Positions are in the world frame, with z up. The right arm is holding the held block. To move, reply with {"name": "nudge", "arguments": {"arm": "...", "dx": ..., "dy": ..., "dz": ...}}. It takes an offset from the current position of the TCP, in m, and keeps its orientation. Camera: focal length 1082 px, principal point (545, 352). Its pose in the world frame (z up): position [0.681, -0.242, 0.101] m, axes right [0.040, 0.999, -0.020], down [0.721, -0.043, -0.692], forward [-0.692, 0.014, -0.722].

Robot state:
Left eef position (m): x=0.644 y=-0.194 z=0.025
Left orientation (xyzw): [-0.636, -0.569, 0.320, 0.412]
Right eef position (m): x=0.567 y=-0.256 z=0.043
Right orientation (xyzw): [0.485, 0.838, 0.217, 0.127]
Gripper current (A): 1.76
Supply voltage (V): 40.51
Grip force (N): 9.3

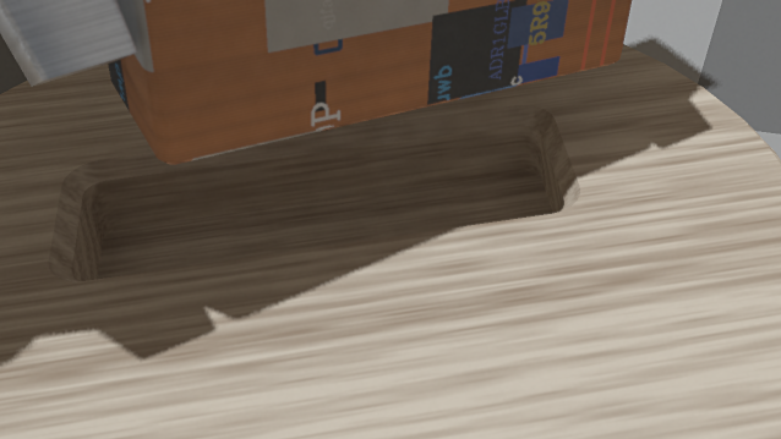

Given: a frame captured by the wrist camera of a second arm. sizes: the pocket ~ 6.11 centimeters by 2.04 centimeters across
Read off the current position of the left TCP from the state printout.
x=0.644 y=-0.194 z=0.025

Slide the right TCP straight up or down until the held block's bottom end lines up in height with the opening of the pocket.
{"name": "nudge", "arguments": {"arm": "right", "dx": 0.000, "dy": 0.000, "dz": -0.015}}

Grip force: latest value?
9.3 N
